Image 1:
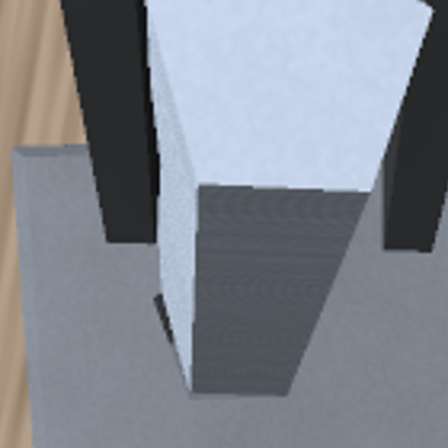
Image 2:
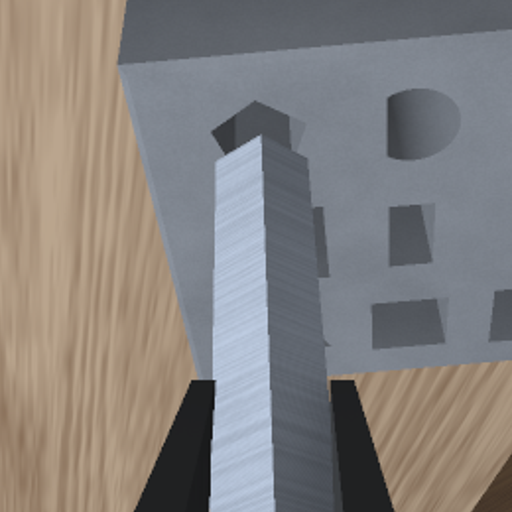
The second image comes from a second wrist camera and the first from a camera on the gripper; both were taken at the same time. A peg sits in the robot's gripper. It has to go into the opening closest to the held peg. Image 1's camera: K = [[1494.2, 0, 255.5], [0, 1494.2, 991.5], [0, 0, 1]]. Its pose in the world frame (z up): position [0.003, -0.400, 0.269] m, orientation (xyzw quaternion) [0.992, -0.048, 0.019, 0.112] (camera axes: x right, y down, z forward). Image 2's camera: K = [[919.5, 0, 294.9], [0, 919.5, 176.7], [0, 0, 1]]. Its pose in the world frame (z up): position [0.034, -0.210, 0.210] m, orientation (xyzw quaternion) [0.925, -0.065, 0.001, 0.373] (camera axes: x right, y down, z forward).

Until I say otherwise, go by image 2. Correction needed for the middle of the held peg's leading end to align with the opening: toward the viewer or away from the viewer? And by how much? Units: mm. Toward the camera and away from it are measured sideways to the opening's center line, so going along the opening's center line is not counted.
Toward, 2 mm
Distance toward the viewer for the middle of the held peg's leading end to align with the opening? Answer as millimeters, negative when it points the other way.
2
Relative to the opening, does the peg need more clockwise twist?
No.
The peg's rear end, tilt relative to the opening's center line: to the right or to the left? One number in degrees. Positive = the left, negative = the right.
0
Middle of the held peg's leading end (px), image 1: (240, 323)
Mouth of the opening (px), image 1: (236, 323)
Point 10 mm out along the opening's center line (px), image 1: (238, 307)
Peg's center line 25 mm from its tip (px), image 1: (248, 277)
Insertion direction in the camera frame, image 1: [-0.05, -0.22, 0.97]
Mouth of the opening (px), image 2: (260, 139)
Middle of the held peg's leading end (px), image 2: (262, 170)
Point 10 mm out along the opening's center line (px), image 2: (261, 167)
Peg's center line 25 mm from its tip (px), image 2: (265, 249)
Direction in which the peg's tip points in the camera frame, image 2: [-0.05, -0.69, 0.72]
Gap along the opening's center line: 9 mm
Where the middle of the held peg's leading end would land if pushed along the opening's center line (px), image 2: (261, 144)
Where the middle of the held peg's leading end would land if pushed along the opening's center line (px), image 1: (237, 337)
